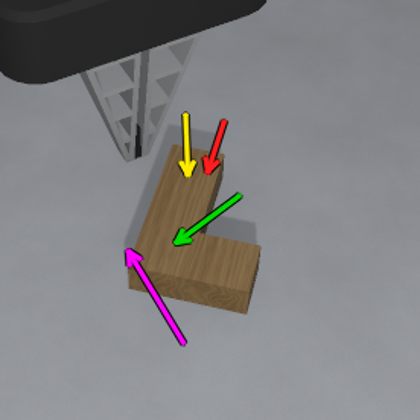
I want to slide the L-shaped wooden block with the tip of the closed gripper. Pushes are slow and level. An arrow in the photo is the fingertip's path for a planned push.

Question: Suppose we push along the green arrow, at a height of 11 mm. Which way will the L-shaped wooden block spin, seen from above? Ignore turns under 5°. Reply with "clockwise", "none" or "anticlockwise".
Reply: anticlockwise
